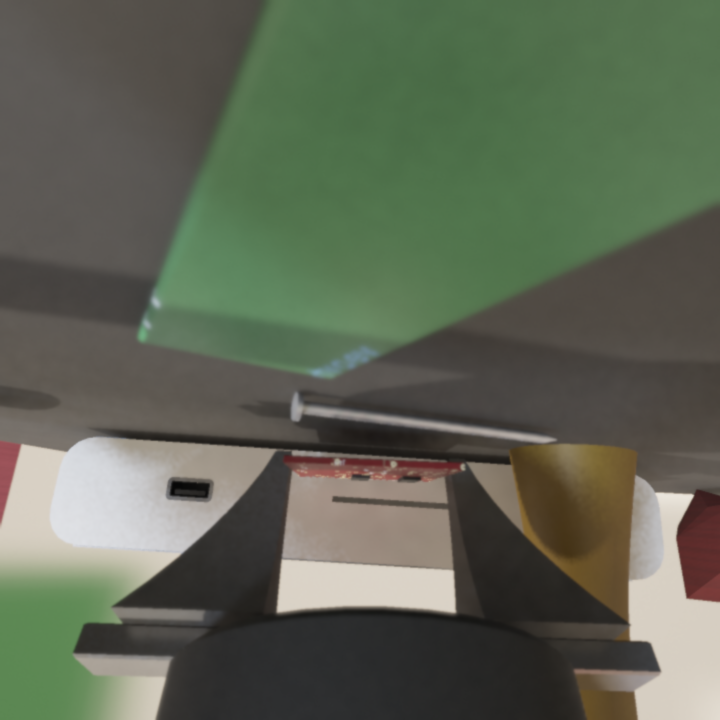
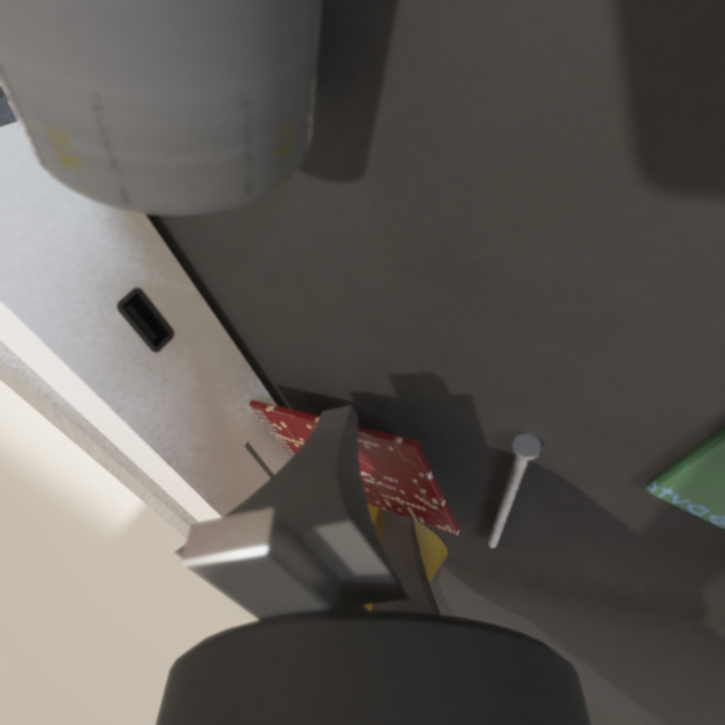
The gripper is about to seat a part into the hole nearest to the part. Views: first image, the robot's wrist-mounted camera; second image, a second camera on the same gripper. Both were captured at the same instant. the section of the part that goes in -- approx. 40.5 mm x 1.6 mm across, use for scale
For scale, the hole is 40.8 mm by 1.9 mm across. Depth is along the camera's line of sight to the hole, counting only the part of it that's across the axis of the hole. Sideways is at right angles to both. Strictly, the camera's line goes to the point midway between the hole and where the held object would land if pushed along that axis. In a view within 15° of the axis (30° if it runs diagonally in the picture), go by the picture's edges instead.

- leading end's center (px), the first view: (363, 476)
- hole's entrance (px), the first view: (395, 503)
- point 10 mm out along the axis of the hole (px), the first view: (399, 502)
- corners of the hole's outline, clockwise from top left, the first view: (332, 495), (458, 504), (458, 510), (332, 502)
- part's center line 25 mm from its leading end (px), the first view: (368, 471)
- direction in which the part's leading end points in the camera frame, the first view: [-0.04, 0.29, 0.96]
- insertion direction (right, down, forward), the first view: [-0.04, 0.29, 0.96]
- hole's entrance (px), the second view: (278, 483)
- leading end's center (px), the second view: (283, 445)
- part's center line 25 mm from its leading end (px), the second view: (351, 466)
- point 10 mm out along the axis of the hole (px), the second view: (303, 492)
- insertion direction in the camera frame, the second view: [-0.81, -0.13, 0.57]
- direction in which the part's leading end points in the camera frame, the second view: [-0.81, -0.13, 0.57]
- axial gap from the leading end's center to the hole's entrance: 3 mm
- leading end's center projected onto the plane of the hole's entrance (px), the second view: (276, 443)
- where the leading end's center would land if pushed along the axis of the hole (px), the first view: (363, 477)
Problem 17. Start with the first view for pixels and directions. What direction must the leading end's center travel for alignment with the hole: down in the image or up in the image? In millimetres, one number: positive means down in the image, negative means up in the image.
8
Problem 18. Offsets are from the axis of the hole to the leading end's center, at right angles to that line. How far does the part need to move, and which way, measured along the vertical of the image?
8 mm toward the bottom
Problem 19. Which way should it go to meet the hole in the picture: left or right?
Right
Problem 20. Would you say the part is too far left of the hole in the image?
Yes
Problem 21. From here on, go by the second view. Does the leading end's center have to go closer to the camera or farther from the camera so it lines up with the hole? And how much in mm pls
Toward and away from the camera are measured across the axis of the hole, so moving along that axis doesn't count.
7 mm farther
